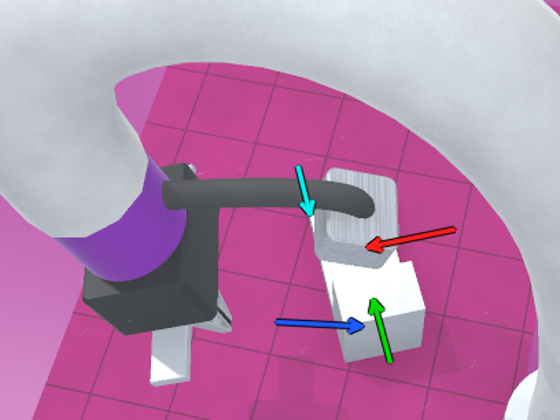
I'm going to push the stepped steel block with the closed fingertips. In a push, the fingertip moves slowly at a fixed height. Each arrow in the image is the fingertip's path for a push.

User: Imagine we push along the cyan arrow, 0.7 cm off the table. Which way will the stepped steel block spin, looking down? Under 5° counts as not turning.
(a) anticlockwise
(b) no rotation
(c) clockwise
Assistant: b
